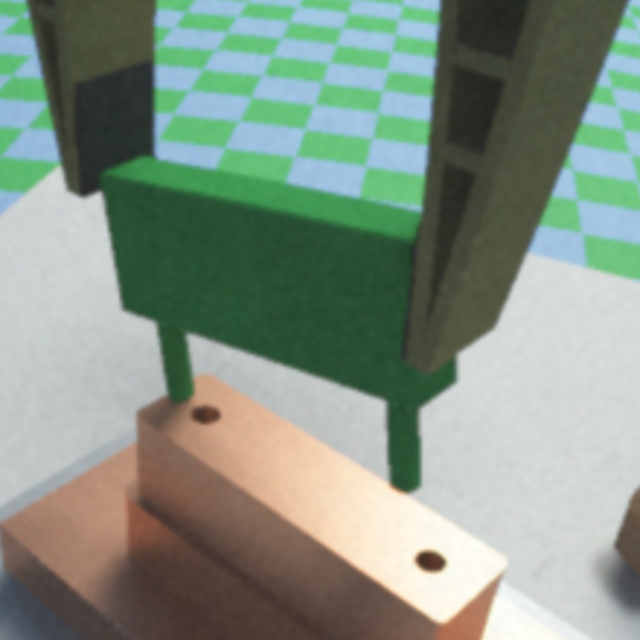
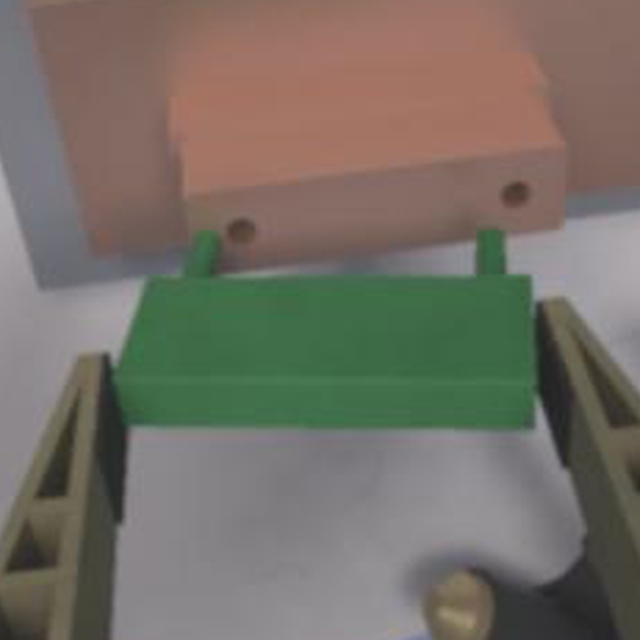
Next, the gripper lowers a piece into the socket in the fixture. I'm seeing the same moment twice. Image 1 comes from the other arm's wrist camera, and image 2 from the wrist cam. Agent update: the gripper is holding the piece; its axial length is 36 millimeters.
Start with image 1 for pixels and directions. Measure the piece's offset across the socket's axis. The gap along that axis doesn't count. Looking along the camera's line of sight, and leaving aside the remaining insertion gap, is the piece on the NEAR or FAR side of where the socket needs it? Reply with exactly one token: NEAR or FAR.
FAR
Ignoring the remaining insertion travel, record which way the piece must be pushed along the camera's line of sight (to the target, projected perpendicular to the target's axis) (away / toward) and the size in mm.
Toward, 3 mm
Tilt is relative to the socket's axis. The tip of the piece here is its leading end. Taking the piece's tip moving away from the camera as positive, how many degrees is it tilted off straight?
-7.6°
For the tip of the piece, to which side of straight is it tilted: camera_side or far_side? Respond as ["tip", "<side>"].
["tip", "camera_side"]
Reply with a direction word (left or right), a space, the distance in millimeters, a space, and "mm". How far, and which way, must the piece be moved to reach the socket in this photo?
right 4 mm
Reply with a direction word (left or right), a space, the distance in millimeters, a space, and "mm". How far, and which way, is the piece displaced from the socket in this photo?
left 4 mm
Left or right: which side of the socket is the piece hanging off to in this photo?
left
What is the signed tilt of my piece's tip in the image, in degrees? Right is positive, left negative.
9.5°
